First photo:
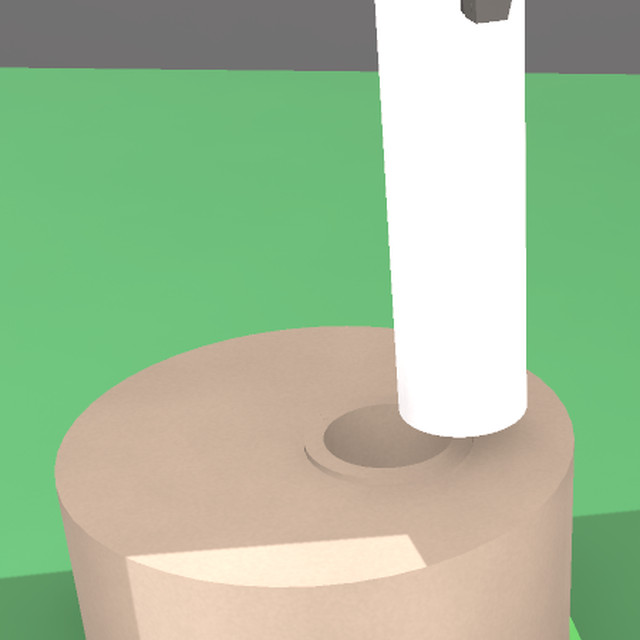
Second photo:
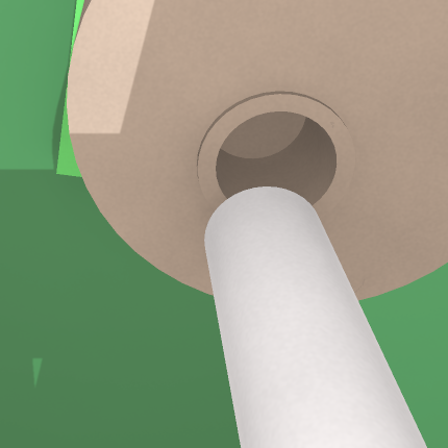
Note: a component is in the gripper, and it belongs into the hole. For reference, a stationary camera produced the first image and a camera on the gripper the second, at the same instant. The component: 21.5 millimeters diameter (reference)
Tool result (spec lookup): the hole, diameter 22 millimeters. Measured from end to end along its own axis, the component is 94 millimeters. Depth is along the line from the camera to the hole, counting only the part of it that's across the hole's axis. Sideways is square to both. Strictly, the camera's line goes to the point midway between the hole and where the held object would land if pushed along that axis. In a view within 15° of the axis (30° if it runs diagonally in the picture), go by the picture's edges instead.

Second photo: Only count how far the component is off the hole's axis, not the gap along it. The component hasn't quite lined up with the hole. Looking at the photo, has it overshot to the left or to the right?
It has overshot to the left.
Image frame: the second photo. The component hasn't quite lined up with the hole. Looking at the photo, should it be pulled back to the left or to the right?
It should be pulled back to the right.
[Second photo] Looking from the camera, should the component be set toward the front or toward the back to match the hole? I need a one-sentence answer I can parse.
It should be set toward the front.
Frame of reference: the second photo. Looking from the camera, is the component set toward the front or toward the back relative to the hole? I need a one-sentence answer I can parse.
It is set toward the back.
